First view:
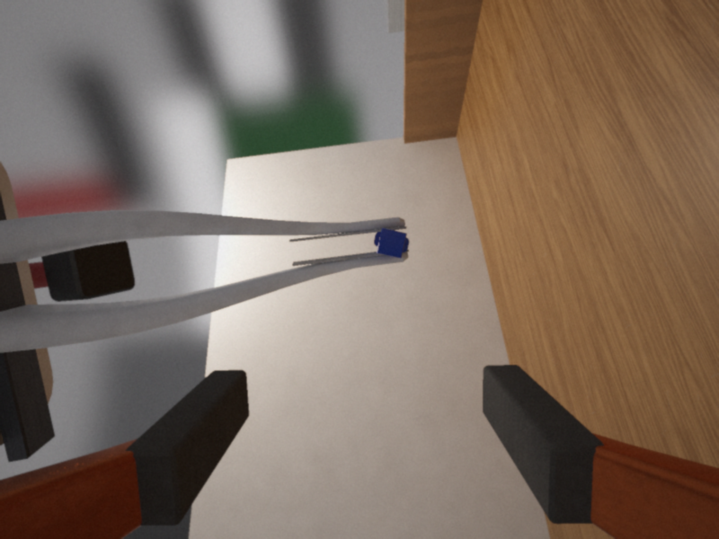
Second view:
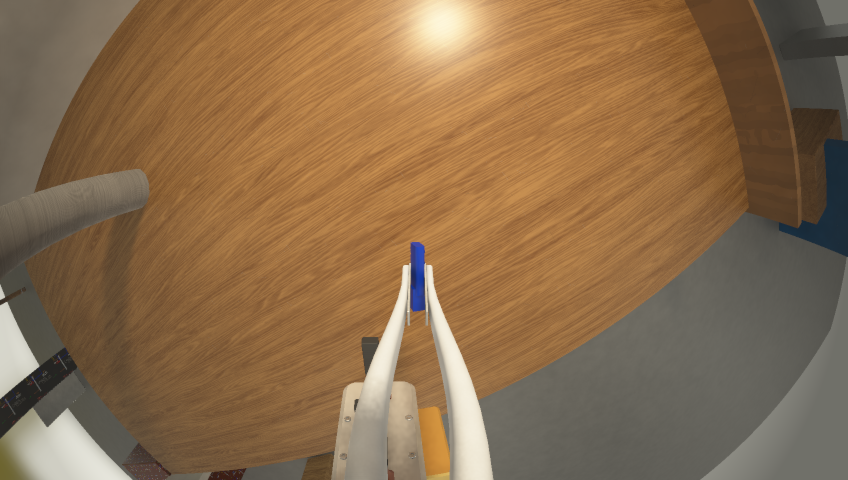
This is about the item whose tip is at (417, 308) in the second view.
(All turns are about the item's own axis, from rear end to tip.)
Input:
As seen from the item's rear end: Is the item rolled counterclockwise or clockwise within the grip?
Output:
counterclockwise
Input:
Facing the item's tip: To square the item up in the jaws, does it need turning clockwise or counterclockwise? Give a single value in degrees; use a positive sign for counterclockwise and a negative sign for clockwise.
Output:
19
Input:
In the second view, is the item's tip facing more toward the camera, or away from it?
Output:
away
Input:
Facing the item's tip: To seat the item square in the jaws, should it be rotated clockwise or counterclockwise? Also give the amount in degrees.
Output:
counterclockwise, 19°
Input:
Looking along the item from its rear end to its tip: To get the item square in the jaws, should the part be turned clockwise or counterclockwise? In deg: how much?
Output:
clockwise, 19°
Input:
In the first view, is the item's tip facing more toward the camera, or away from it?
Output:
toward
